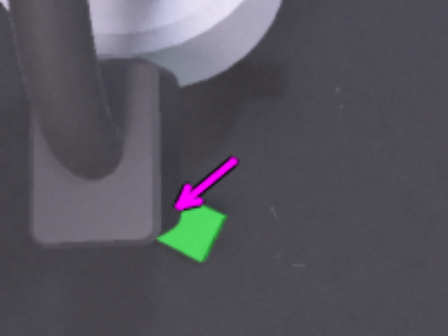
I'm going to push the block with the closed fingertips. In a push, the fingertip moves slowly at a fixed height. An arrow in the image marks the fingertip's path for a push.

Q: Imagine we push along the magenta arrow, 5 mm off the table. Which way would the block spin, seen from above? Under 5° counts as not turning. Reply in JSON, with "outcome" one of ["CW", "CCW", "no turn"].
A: {"outcome": "CCW"}

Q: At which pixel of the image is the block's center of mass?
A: (192, 227)

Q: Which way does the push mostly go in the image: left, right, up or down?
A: left

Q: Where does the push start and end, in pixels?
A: From (233, 161) to (179, 205)
